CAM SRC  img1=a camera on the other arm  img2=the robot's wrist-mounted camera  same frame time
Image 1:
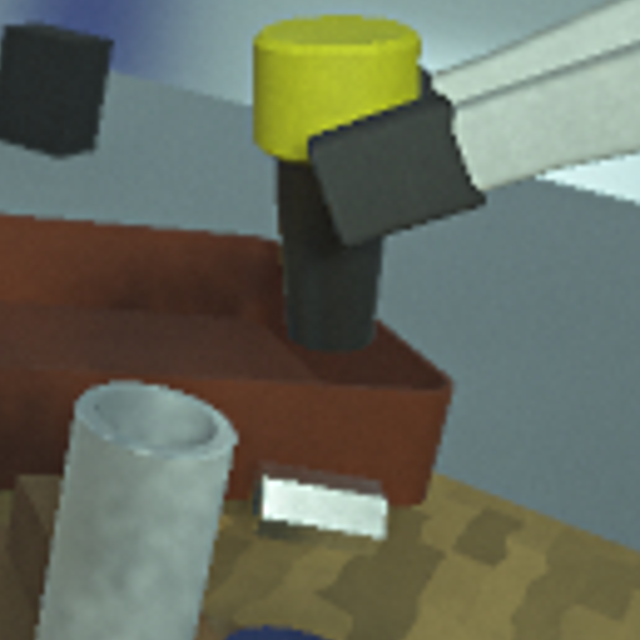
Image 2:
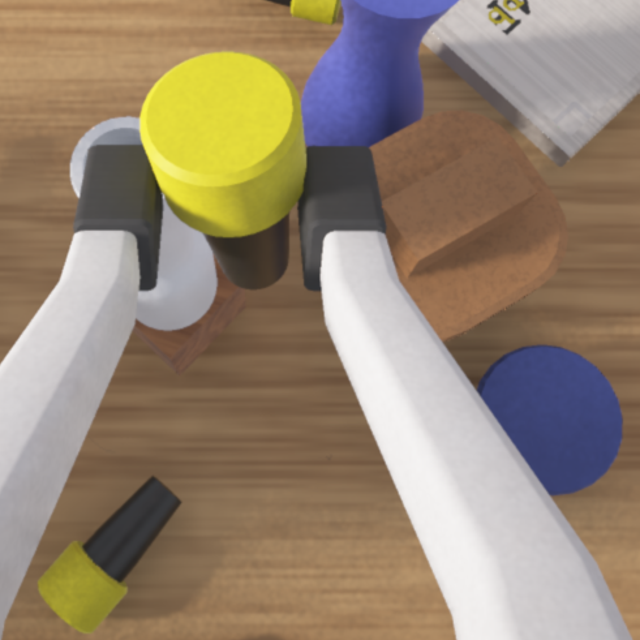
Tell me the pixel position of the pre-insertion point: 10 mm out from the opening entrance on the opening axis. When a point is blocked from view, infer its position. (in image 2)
[116, 143]

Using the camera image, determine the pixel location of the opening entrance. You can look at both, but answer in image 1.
[155, 417]

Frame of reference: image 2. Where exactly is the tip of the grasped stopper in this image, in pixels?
[254, 258]

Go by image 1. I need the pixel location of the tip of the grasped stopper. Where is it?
[329, 333]

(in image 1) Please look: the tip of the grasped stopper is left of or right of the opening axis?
Right

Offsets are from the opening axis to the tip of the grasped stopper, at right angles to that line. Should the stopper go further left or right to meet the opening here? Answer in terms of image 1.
left

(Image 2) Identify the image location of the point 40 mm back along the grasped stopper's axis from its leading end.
[219, 114]

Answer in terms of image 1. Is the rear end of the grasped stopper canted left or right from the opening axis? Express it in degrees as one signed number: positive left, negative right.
+10.4

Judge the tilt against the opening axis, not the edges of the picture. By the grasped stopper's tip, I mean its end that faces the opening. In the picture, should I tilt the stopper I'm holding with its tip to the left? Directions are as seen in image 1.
Yes

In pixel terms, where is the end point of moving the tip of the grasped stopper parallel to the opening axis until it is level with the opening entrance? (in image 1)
[318, 384]

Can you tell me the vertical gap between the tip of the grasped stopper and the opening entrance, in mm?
7.3 mm

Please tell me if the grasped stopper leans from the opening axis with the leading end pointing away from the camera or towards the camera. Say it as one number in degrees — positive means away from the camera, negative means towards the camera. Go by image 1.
+6.3

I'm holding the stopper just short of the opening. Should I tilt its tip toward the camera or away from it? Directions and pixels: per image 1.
Toward the camera.

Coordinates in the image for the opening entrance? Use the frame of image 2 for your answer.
[124, 166]

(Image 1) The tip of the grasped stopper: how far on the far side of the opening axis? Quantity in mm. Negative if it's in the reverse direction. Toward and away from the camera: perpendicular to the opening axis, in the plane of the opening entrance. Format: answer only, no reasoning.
+22.9

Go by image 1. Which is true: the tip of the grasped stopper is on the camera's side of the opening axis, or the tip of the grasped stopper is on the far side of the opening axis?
Far side

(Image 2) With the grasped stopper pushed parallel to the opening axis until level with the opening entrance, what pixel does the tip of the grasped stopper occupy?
[254, 270]

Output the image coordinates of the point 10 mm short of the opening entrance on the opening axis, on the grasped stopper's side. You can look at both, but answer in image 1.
[170, 339]

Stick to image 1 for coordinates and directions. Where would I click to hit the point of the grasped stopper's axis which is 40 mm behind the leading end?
[335, 35]

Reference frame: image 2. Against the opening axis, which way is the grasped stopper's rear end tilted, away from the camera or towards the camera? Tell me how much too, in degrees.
Away, 11.6 degrees
